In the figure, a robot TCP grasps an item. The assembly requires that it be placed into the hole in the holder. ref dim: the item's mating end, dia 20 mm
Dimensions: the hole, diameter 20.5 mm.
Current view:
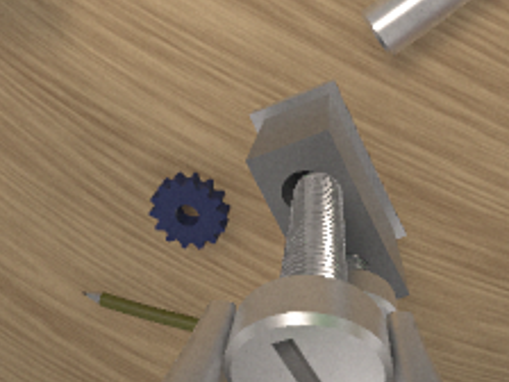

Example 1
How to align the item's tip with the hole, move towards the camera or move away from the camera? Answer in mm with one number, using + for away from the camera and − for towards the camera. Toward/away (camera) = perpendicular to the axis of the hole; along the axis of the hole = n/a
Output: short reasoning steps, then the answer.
Tip at (318, 193), hole at (305, 192)
Gap along the axis ≈ 10.7 mm
Pushed straight in, it lands at (318, 183)
Its miss has a component of 9.7 px towards the camera
Scale that way ≈ 2.1 px/mm
Offset = 9.7 / 2.1 = 4.6 mm
Final answer: +4.6
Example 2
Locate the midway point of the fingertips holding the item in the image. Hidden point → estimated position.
(310, 323)
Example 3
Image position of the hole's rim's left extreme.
(281, 189)
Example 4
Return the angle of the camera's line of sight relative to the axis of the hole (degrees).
23
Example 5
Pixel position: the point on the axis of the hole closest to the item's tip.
(304, 202)
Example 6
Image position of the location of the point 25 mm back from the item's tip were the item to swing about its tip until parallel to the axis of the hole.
(316, 219)
